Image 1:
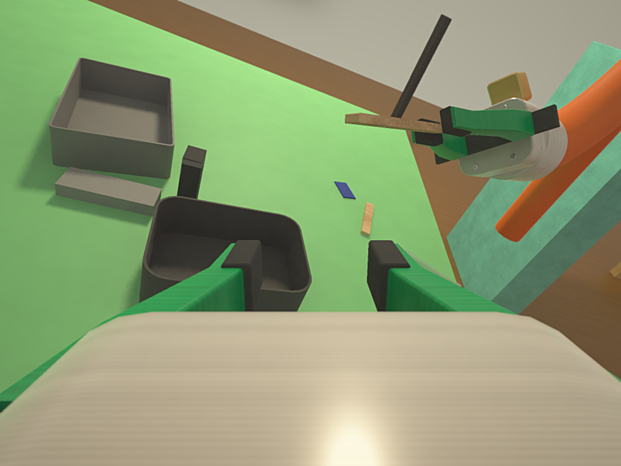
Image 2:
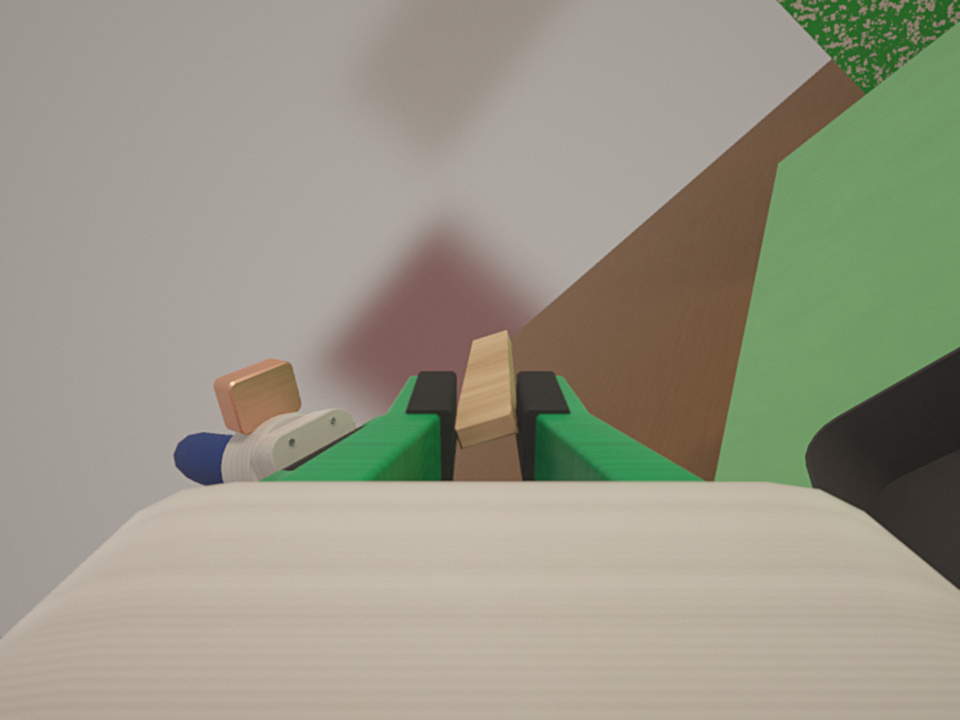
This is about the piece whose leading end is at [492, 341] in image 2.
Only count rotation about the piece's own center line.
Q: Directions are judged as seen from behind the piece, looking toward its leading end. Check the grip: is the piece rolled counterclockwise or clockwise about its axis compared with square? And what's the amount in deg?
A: counterclockwise, 18 deg

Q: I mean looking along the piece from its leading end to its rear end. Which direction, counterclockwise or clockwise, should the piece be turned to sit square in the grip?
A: counterclockwise

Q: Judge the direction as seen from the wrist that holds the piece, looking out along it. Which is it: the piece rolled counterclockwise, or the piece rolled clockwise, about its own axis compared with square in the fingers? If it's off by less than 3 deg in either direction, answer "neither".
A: counterclockwise
